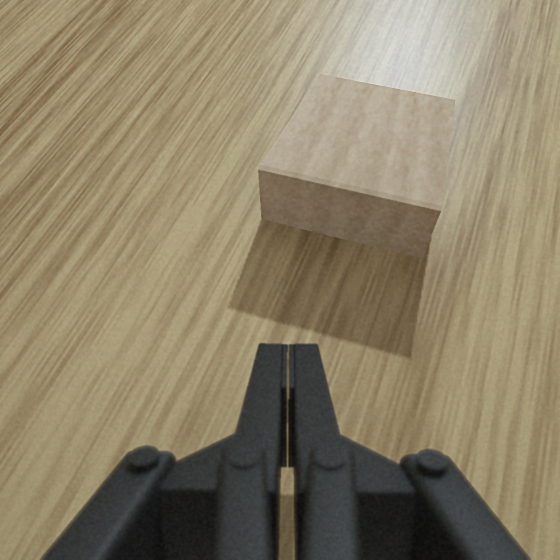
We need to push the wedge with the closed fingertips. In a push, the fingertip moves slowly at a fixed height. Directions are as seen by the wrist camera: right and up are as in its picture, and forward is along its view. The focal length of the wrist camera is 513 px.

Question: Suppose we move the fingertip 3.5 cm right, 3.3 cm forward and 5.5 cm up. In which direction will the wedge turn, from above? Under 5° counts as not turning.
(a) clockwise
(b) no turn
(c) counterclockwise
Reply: c

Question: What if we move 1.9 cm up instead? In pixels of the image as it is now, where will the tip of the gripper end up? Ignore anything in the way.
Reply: (287, 300)

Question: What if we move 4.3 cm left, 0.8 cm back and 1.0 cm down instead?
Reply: (98, 433)

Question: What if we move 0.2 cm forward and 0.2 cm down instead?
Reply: (287, 386)

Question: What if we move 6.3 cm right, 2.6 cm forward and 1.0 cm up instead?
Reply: (501, 329)
